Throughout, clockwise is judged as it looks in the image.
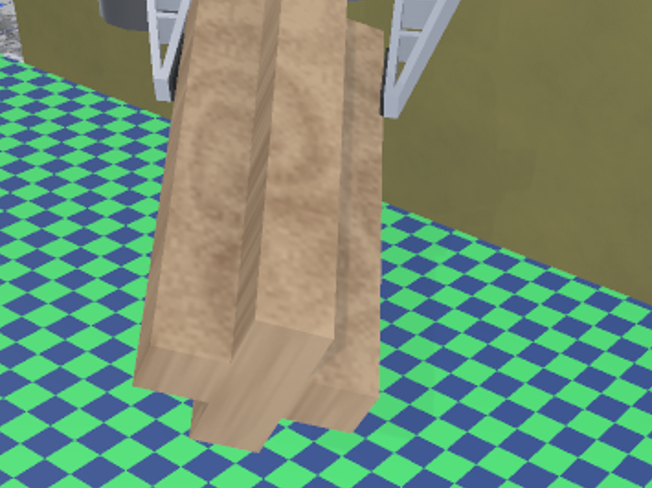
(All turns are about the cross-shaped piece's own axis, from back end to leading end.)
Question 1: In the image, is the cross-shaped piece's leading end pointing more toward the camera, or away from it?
Toward

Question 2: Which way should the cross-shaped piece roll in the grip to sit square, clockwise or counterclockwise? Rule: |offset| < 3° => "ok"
Counterclockwise
